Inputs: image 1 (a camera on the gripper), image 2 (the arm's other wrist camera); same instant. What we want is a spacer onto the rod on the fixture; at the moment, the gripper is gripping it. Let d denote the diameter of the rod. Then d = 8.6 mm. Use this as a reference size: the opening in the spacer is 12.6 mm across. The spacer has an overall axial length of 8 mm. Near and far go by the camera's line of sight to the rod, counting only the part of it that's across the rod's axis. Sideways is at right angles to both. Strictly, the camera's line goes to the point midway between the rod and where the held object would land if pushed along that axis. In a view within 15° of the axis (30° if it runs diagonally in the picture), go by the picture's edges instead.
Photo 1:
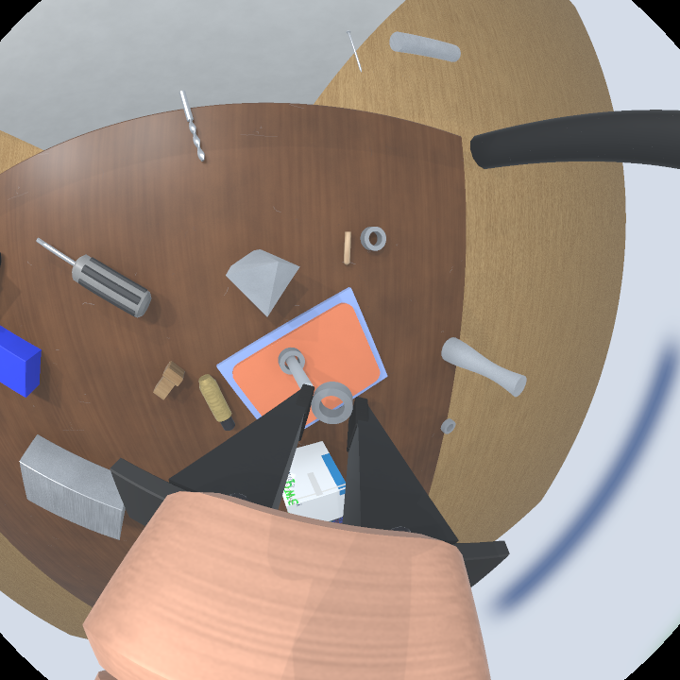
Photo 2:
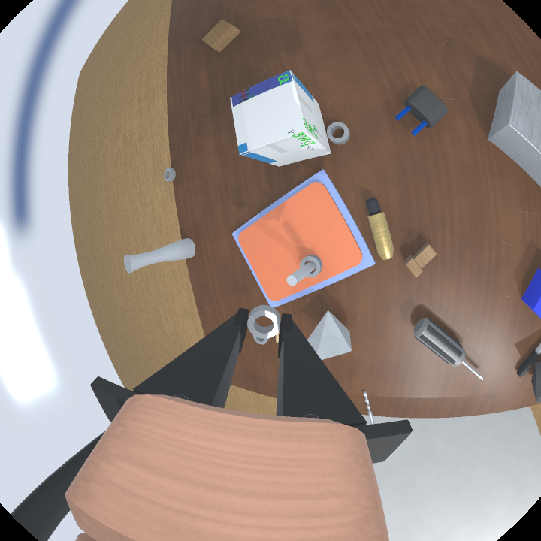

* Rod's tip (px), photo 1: [307, 388]
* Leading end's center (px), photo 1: [333, 399]
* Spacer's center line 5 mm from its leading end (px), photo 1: [332, 403]
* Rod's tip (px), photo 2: [291, 280]
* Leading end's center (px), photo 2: [264, 318]
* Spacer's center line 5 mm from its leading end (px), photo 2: [264, 322]
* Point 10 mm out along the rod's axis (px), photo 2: [286, 284]
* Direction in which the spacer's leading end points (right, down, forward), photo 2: [0.07, -0.28, 0.96]
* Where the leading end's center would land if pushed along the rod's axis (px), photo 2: [289, 297]
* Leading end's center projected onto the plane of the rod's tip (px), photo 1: [311, 368]
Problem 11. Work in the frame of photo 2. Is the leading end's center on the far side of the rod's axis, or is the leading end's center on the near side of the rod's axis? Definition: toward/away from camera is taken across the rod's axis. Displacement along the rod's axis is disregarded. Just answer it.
Far side
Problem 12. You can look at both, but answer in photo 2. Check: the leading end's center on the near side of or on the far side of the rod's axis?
Far side
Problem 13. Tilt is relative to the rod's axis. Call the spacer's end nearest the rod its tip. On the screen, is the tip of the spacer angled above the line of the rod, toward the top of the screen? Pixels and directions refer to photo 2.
Yes
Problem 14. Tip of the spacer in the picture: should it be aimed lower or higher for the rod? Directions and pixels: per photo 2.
lower
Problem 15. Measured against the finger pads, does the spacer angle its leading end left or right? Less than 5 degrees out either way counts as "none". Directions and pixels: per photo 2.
none
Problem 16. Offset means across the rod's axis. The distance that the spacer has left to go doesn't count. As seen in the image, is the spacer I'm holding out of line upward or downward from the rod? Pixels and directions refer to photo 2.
downward
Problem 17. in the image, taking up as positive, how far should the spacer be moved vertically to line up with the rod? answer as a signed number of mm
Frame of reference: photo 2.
+9.3 mm
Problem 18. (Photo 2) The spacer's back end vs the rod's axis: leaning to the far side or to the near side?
Near side
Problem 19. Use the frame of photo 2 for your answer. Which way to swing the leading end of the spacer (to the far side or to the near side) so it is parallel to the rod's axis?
Near side
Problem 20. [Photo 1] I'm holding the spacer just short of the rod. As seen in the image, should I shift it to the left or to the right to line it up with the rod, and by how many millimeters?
To the left, 9.2 mm
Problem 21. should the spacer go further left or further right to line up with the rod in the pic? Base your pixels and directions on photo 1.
further left
